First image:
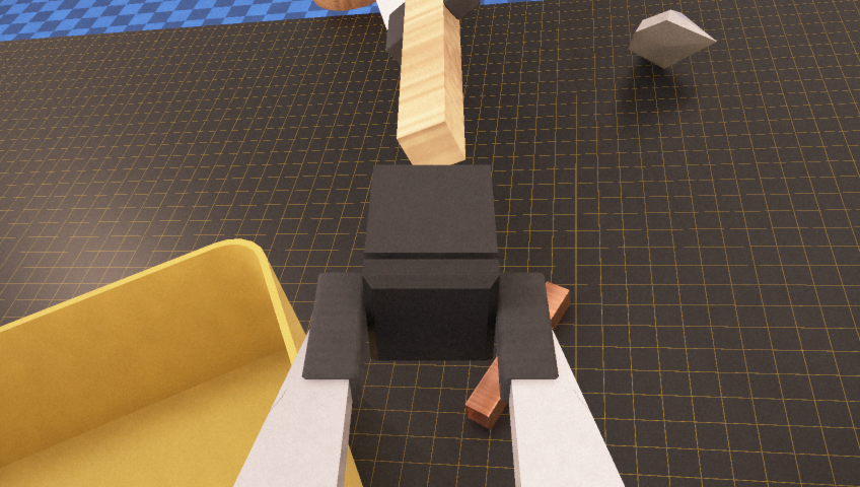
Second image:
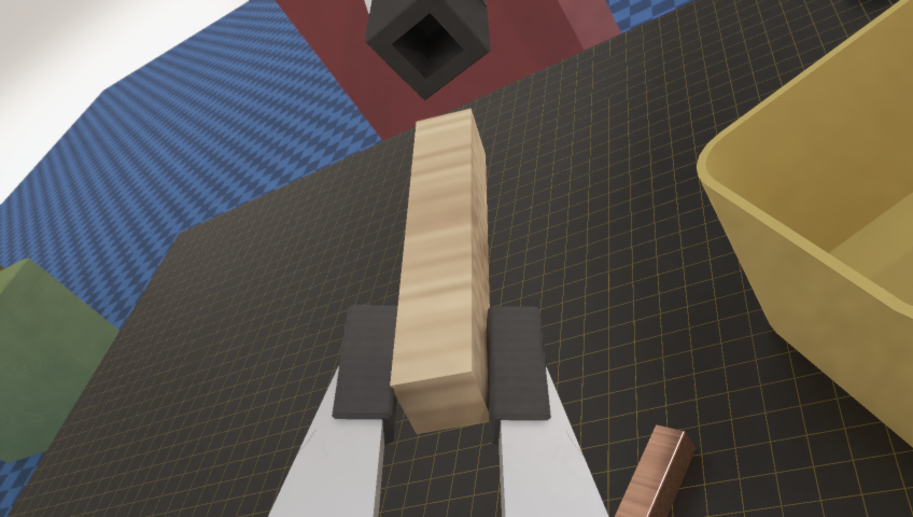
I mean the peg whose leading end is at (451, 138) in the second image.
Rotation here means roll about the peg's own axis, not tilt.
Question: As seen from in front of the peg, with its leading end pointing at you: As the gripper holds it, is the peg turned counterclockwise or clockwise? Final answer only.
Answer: Clockwise

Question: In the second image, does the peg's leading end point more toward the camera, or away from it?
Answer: Away

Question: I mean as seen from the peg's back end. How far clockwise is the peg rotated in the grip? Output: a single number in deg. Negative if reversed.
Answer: -16.7
